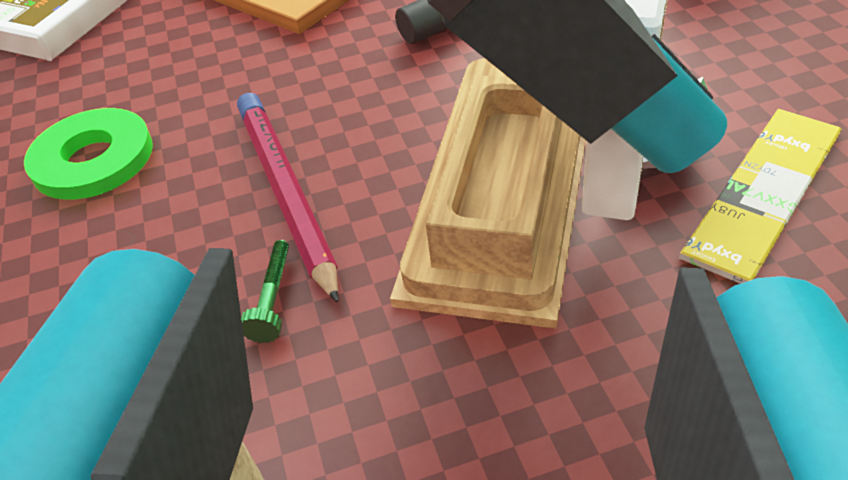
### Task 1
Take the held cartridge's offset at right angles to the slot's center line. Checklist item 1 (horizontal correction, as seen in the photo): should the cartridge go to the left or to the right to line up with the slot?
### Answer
Left
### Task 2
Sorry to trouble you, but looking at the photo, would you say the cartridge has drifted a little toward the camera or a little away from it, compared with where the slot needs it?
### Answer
toward
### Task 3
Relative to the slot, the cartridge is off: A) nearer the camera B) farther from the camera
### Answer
A
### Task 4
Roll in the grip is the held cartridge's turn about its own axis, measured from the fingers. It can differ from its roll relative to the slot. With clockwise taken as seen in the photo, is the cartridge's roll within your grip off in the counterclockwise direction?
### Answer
No
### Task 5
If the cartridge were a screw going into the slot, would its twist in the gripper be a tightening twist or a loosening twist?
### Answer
It would be a tightening twist of 27 degrees.
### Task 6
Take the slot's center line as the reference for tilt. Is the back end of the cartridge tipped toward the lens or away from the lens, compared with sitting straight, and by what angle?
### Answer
Toward the lens, 3°
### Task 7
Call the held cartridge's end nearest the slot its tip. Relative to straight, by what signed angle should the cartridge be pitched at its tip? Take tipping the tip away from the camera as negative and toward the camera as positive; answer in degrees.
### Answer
+3°
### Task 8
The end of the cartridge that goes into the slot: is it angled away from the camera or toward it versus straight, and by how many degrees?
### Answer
Away from the camera, 3°
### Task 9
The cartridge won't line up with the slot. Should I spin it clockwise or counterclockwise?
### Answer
Spin it 3° counterclockwise.
